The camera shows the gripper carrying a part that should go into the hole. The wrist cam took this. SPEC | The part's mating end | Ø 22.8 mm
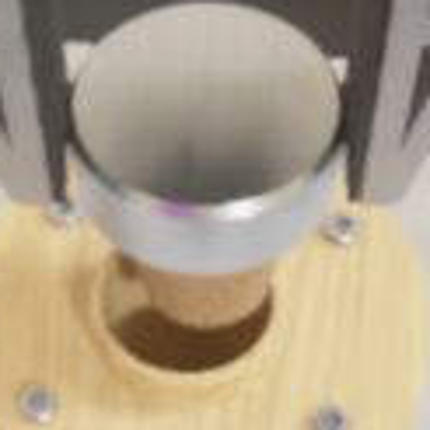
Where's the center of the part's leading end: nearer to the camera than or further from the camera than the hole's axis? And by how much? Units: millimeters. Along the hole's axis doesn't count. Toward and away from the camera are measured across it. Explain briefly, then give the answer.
Bottom at [206, 273], hole at [187, 298]
Gap along the axis ≈ 1.9 mm
Pushed straight in, it lands at [206, 281]
Its miss has a component of 16.8 px further from the camera
Scale that way ≈ 6.3 px/mm
Offset = 16.8 / 6.3 = 2.7 mm
=> 2.7 mm further
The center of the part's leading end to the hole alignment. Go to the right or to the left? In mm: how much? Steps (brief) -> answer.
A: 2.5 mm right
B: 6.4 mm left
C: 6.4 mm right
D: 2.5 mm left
Bottom at [206, 273], hole at [187, 298]
Gap along the axis ≈ 1.9 mm
Pushed straight in, it lands at [206, 281]
Its miss has a component of 18.9 px to the right
Scale that way ≈ 7.45 px/mm
Offset = 18.9 / 7.45 = 2.5 mm
=> D
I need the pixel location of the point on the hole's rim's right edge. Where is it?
[275, 297]
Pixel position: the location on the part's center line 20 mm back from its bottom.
[206, 165]
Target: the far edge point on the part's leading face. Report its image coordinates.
[205, 221]
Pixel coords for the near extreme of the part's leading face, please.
[207, 326]
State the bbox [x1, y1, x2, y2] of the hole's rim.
[100, 226, 274, 374]
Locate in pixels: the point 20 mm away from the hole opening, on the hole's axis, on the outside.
[185, 199]
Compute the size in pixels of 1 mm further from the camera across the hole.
6.3
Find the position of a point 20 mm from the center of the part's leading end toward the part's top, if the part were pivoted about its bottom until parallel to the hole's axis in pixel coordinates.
[206, 170]
